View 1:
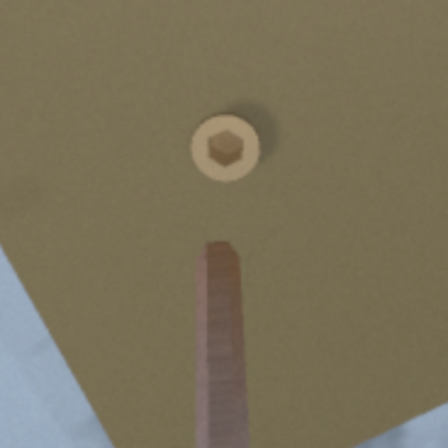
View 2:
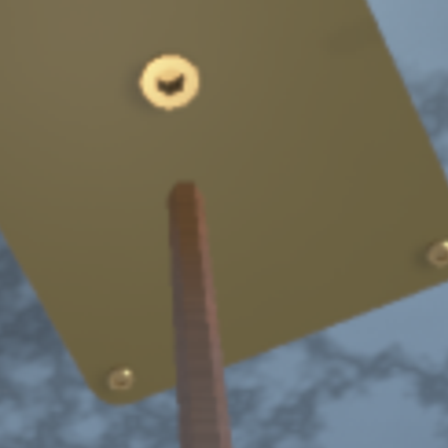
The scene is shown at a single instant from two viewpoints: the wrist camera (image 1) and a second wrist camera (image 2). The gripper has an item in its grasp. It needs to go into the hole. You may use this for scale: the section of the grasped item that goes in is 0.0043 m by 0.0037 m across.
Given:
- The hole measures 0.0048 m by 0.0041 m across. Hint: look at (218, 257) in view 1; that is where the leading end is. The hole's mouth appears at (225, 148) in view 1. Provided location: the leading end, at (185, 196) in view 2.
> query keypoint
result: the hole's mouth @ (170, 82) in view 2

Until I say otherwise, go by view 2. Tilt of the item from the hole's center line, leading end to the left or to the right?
Right

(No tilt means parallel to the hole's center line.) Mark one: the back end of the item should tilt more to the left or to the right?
right

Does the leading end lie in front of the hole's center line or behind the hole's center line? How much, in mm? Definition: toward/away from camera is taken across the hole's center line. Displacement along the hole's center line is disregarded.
1 mm in front

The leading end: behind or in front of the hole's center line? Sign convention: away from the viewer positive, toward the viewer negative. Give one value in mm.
-1

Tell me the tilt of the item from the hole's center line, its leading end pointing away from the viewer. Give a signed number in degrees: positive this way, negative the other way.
8.1

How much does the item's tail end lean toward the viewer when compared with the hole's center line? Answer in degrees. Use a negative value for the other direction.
8.1

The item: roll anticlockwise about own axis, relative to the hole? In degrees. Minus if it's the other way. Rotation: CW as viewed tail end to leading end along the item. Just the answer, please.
-23.9

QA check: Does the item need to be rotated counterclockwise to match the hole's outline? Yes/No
Yes

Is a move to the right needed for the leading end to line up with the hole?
Yes
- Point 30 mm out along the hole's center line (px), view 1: (211, 235)
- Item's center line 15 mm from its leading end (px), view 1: (220, 337)
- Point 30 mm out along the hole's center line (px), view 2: (188, 182)
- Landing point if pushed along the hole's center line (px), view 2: (164, 78)
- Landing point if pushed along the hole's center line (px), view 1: (233, 153)

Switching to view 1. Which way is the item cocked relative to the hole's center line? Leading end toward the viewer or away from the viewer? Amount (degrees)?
7.0° toward

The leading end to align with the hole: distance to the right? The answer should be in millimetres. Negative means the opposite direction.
-1

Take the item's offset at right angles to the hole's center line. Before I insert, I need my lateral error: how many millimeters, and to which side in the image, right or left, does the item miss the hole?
1 mm, right
